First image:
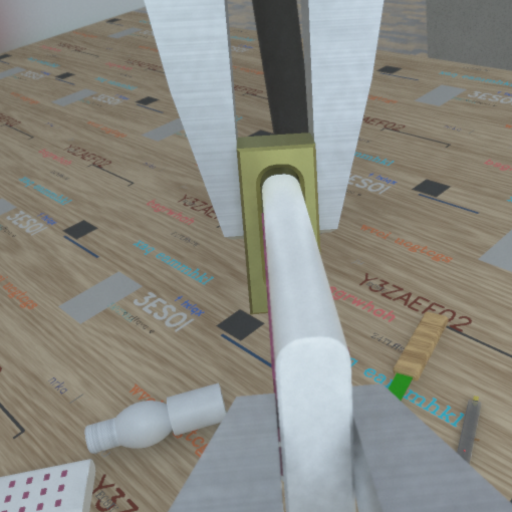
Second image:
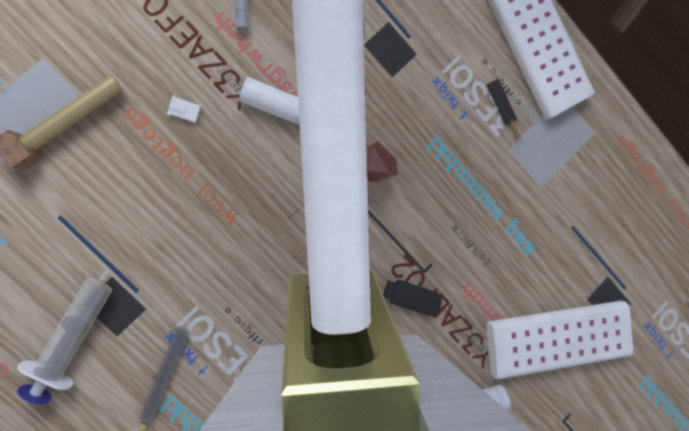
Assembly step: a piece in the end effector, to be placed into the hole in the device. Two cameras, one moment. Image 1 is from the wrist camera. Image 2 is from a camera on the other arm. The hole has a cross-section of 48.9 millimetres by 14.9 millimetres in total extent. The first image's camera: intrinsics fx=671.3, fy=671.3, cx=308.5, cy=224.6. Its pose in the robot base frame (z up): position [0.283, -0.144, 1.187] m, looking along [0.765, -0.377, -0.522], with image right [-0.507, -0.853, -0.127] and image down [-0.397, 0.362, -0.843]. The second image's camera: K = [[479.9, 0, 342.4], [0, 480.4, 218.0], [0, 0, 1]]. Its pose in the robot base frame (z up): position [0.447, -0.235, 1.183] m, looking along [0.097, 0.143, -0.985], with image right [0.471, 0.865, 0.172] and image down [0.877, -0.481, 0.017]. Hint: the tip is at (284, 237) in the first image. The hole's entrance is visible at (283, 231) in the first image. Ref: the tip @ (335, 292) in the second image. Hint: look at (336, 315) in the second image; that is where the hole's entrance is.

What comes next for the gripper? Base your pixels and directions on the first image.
It's lined up and straight, so push it straight in.
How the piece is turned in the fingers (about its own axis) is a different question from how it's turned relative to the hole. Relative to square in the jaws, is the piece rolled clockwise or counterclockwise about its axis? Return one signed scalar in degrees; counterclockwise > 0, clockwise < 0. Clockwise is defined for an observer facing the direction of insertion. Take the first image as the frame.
0
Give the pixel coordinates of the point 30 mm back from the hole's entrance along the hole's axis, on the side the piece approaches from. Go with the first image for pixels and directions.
(287, 259)
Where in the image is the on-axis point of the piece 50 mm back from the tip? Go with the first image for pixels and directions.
(292, 290)
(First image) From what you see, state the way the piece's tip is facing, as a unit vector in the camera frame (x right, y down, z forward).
[-0.09, -0.30, 0.95]
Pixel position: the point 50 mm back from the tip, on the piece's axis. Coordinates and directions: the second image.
(327, 102)
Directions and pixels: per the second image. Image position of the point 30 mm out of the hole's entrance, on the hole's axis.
(332, 209)
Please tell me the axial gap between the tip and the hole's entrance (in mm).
7 mm
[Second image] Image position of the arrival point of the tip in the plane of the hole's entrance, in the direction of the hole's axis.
(336, 315)
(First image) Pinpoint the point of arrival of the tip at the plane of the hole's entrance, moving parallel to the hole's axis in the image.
(283, 231)
